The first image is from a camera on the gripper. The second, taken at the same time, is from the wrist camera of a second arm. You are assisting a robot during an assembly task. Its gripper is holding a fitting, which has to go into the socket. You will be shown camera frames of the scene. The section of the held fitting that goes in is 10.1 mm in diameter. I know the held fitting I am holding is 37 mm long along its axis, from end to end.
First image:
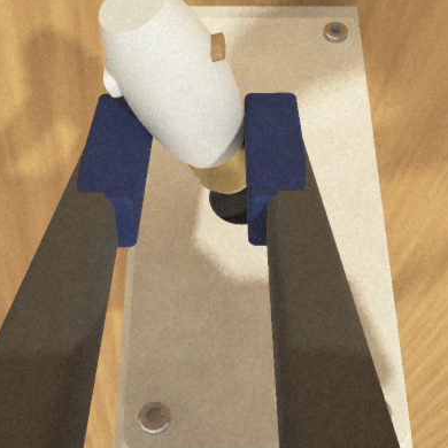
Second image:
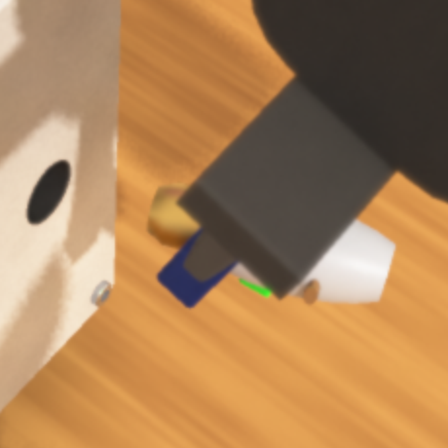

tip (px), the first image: [232, 174]
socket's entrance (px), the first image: [241, 196]
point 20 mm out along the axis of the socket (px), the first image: [241, 132]
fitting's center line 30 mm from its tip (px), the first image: [156, 46]
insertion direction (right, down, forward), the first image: [-0.02, 0.53, 0.85]
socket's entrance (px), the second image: [48, 192]
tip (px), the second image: [153, 208]
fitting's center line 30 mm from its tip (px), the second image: [339, 260]
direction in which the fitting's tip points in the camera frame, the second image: [-0.95, -0.28, 0.14]
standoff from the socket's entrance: 19.6 mm
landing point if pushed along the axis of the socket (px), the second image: [54, 152]
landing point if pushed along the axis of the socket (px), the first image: [233, 234]

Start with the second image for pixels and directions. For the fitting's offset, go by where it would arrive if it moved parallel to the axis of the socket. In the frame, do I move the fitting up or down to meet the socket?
down

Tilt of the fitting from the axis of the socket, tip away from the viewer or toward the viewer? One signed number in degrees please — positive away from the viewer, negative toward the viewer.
-13

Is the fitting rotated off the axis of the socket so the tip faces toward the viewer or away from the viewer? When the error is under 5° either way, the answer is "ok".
toward

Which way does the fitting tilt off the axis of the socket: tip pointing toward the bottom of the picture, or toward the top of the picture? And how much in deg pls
down, 14°

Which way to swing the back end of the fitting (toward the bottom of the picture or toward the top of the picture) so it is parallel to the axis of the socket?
down

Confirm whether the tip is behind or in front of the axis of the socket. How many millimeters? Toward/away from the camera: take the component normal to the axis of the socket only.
in front, 5.7 mm

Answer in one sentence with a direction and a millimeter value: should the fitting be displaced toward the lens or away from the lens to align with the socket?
It should be displaced 5.7 mm away from the lens.
